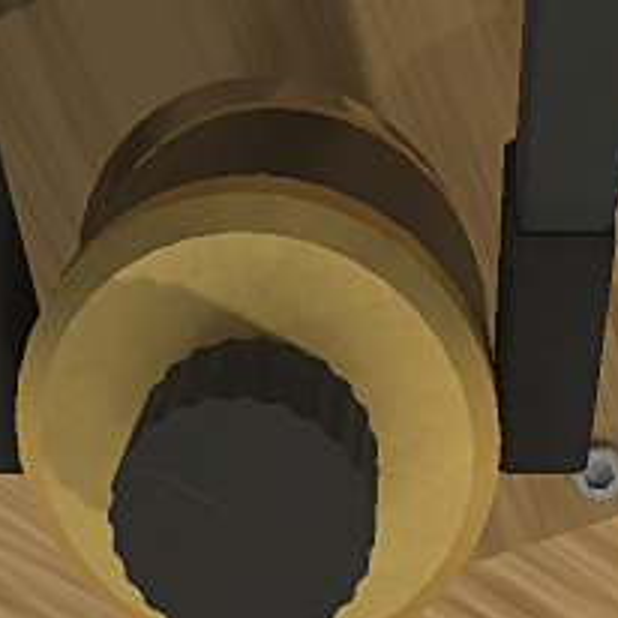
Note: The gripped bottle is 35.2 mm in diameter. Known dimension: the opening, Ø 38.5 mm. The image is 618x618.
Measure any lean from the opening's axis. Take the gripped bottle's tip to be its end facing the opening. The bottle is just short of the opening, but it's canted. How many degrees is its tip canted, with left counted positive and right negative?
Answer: +6°
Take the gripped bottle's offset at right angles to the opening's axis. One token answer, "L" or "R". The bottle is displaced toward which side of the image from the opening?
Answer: R
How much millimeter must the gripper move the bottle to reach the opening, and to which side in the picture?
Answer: 2.9 mm to the left
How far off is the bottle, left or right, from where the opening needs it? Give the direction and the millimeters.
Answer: 2.9 mm right
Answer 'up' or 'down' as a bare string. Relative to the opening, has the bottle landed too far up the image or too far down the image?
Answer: up
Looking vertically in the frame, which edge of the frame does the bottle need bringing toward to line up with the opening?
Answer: The bottom edge
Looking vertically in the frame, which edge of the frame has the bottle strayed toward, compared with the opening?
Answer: The top edge
